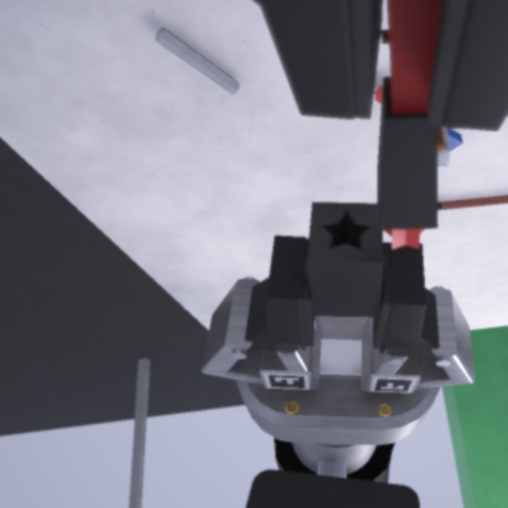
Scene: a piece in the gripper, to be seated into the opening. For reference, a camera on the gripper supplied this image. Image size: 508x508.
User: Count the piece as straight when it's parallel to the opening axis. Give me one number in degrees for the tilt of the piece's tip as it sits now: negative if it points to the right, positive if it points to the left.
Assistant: -4°

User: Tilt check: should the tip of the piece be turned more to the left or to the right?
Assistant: left

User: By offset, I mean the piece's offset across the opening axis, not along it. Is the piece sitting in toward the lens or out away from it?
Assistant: in

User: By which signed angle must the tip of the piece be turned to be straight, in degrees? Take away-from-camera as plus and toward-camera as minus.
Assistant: +5°

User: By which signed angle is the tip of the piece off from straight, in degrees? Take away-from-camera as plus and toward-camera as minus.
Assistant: -5°

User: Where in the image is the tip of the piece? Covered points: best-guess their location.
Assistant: [404, 235]

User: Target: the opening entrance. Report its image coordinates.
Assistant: [346, 230]

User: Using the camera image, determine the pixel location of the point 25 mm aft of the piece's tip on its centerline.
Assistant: [407, 148]

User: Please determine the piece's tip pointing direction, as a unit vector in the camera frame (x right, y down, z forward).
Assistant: [0.04, 0.59, 0.81]

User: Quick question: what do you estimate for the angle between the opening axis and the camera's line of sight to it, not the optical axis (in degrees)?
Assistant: 37°

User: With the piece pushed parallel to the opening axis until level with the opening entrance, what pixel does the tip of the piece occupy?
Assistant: [403, 244]

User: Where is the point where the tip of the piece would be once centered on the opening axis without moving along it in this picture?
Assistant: [346, 221]
